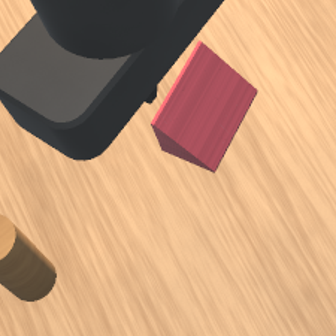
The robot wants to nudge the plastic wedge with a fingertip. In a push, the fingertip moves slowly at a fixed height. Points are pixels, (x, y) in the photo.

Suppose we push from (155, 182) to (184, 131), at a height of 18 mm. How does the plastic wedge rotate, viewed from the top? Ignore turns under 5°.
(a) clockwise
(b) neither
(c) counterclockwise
b
